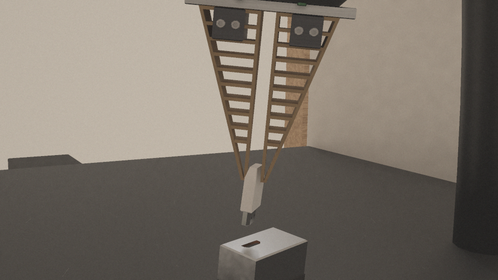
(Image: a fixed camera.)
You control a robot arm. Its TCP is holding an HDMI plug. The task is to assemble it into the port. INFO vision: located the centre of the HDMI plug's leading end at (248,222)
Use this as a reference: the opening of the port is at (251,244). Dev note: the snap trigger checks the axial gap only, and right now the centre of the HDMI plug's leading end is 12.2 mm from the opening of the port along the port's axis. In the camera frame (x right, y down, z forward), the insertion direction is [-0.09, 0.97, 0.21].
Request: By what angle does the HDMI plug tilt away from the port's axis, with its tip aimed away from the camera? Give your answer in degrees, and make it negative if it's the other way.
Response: -1
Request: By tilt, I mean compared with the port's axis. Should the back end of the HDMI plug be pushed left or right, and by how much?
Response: Left, 3°
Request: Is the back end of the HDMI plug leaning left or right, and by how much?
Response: Right, 3°
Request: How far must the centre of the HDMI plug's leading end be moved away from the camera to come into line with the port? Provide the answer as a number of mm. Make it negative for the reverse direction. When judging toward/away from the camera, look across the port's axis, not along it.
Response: -3.3
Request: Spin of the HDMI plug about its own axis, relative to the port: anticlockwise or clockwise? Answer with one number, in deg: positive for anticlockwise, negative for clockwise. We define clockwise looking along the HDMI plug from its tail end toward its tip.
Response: 24
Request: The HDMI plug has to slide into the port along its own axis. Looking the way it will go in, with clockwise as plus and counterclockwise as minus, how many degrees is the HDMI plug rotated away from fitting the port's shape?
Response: -24°
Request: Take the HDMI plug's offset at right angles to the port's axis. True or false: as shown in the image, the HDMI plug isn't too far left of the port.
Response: False
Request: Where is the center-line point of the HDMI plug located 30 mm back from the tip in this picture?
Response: (255,174)
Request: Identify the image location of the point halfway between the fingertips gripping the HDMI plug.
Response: (253,180)
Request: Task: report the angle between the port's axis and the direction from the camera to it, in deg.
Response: 68°
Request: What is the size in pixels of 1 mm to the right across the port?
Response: 1.7
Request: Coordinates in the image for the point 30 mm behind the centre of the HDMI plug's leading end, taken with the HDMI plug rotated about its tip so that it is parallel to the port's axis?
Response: (252,174)
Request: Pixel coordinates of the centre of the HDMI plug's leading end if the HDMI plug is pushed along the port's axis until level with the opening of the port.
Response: (246,241)
